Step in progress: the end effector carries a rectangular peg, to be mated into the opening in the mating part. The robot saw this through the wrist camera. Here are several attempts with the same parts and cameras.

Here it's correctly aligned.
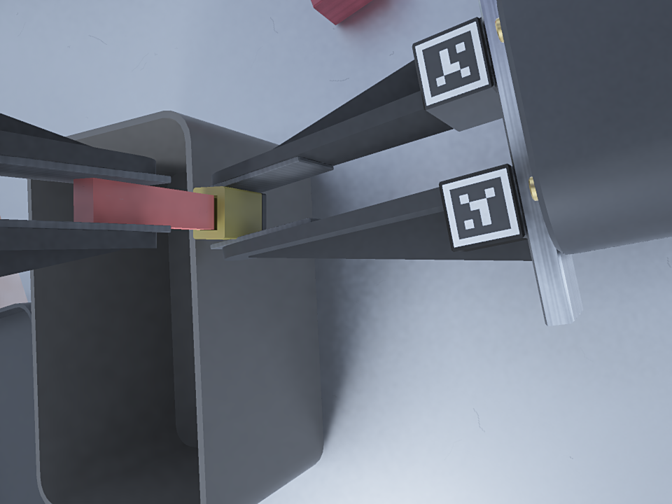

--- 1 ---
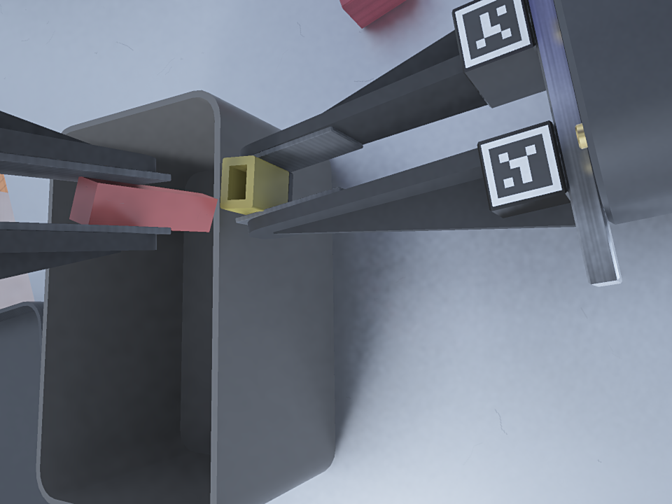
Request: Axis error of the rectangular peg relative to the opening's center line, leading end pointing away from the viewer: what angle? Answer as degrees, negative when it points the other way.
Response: +2

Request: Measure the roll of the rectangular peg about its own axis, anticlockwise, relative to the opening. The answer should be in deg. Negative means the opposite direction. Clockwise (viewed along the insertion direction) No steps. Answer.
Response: -18

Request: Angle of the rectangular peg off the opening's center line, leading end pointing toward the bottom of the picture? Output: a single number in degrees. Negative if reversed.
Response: -5

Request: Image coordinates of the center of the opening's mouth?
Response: [237, 182]

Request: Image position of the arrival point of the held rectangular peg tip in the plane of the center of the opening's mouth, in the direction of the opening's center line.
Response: [212, 214]

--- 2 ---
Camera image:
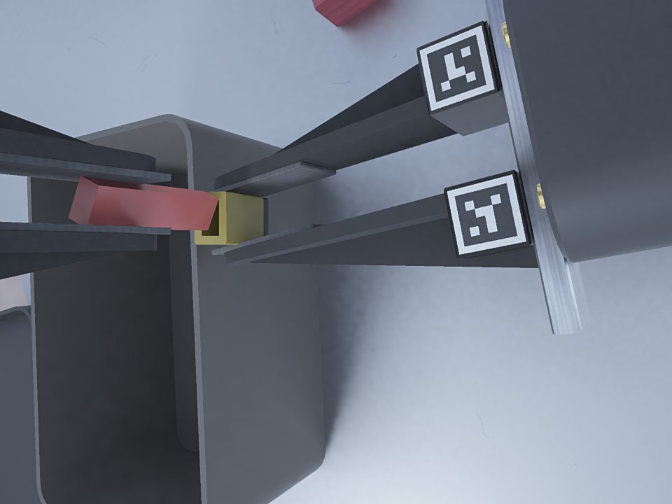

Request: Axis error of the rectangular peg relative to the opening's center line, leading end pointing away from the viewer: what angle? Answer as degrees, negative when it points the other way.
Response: 0

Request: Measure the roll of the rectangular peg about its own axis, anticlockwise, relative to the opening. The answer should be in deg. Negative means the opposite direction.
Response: -24

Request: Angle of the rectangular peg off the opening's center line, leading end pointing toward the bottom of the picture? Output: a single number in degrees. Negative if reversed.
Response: -1

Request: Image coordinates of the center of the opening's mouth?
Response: [210, 218]

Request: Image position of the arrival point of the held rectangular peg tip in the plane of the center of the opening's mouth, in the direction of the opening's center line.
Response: [206, 210]

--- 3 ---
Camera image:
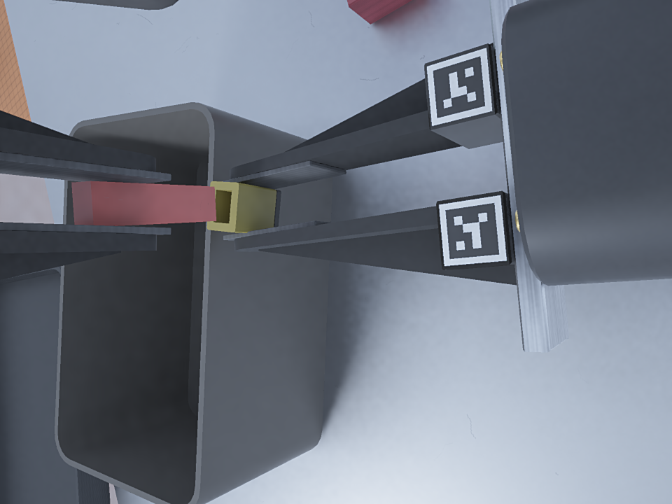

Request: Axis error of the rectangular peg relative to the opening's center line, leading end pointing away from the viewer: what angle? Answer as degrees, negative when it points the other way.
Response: +3

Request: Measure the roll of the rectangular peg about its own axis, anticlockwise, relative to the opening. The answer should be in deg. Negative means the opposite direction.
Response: +6

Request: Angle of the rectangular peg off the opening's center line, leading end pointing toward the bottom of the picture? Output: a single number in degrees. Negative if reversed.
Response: -4

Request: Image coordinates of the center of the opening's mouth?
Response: [222, 206]

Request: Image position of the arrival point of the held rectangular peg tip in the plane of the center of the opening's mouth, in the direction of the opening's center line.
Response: [228, 206]

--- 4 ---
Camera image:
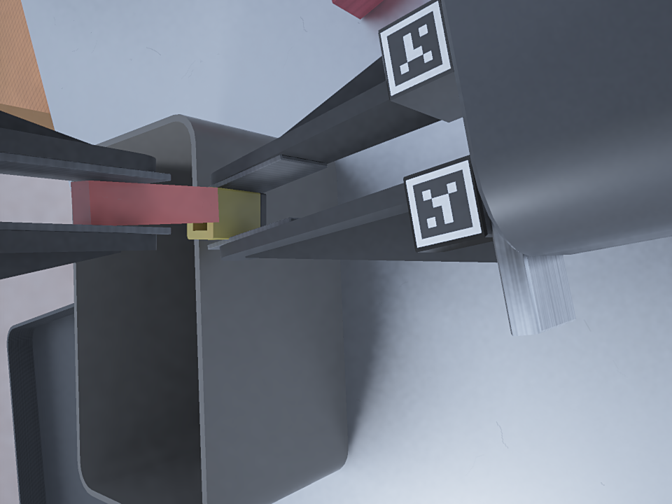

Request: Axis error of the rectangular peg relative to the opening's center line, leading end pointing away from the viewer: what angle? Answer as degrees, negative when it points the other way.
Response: +7

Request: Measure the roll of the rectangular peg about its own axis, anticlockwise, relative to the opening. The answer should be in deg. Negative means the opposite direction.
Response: 0

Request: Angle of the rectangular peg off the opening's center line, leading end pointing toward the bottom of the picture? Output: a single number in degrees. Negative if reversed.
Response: -3

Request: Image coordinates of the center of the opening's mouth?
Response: [200, 213]

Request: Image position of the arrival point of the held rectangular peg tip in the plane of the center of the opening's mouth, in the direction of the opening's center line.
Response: [212, 205]

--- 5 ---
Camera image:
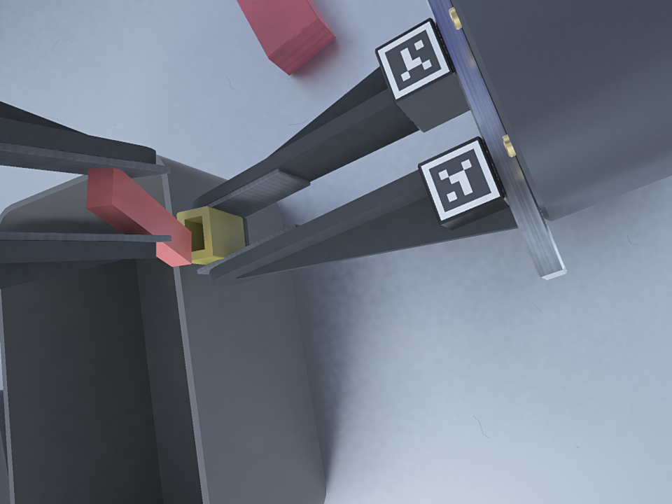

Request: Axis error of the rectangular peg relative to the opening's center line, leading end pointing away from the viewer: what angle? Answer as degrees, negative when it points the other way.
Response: +8

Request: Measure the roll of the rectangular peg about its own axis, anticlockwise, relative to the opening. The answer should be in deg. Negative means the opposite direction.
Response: +2

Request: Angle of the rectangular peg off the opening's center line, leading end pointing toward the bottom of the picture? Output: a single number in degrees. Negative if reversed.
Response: +15

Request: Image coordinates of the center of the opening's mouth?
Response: [194, 234]

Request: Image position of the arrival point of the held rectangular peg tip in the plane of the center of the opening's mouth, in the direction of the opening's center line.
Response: [189, 250]

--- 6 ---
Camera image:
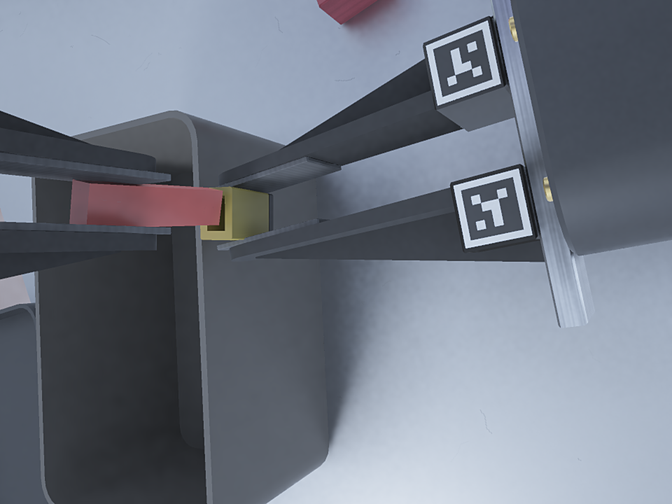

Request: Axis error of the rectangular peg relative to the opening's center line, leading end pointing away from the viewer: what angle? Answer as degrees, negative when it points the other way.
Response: -5

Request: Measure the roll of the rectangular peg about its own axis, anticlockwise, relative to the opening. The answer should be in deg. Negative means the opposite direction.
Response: -11

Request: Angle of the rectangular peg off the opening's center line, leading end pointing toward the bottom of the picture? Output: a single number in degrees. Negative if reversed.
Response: -4

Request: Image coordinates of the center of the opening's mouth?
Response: [216, 213]

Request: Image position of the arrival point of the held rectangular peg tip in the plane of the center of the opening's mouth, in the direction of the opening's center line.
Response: [216, 206]

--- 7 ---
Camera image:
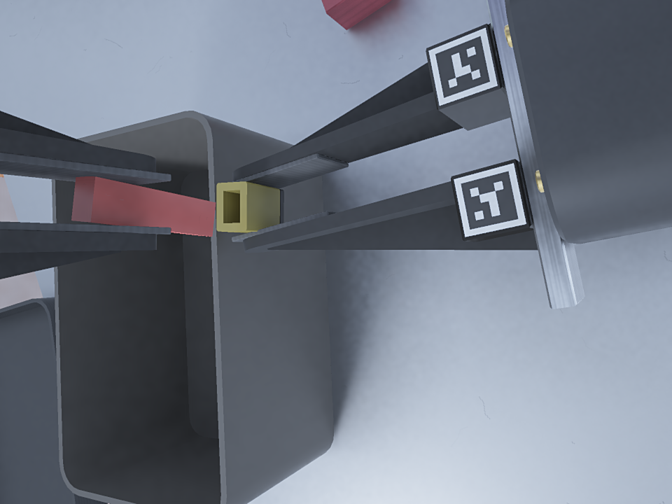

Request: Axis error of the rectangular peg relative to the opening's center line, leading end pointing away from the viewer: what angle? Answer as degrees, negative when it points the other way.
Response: -1

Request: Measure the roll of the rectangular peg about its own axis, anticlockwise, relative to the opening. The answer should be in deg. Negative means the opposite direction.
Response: -5

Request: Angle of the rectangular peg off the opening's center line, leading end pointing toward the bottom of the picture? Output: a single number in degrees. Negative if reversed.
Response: +3

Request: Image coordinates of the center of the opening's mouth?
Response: [231, 206]

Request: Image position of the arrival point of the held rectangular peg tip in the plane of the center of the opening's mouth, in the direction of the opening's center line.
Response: [230, 221]
